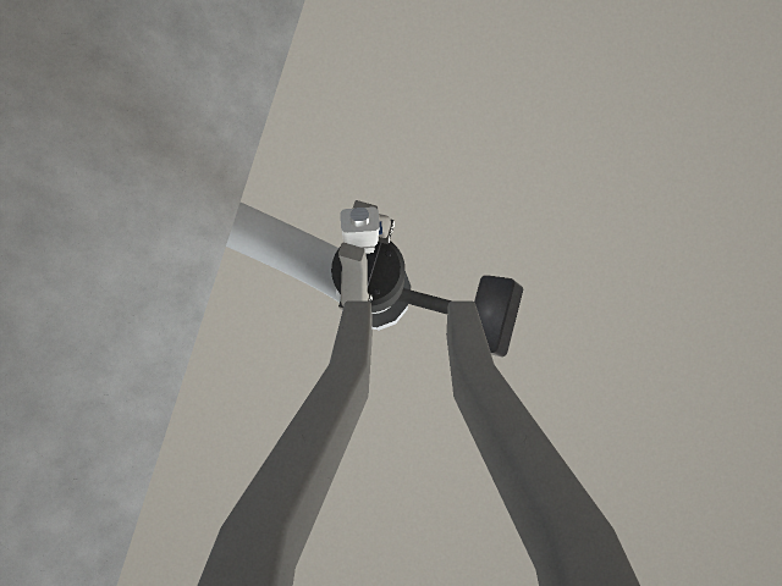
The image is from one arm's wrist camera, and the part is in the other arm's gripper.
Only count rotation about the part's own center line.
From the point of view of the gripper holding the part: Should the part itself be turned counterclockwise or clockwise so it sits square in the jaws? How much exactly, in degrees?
22° counterclockwise
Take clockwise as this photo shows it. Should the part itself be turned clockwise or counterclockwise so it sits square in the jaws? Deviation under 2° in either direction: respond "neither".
clockwise
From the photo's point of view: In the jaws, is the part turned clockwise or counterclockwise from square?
counterclockwise
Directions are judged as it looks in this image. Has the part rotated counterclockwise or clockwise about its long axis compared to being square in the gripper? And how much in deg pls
22° counterclockwise
